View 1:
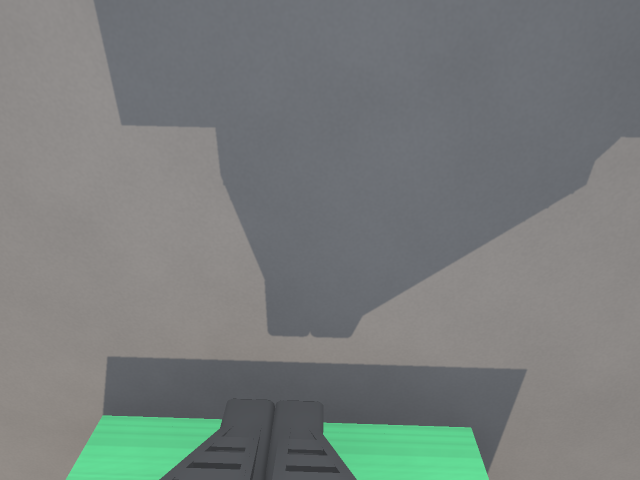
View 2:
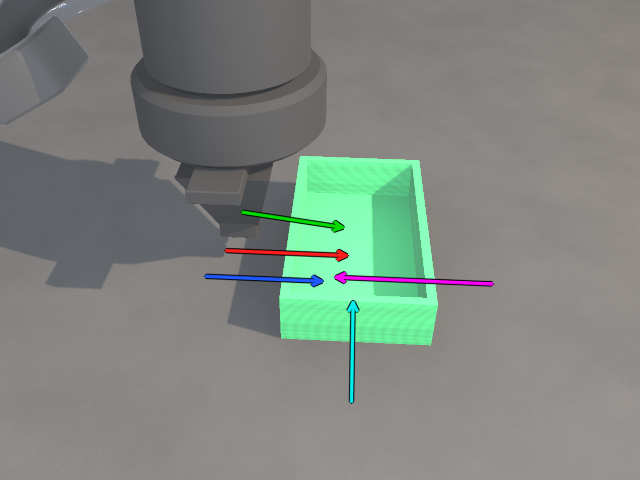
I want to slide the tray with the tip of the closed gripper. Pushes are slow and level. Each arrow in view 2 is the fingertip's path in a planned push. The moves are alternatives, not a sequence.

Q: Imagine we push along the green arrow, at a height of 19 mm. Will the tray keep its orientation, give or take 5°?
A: Yes

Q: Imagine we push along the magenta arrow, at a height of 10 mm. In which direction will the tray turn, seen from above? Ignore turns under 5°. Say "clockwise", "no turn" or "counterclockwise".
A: clockwise
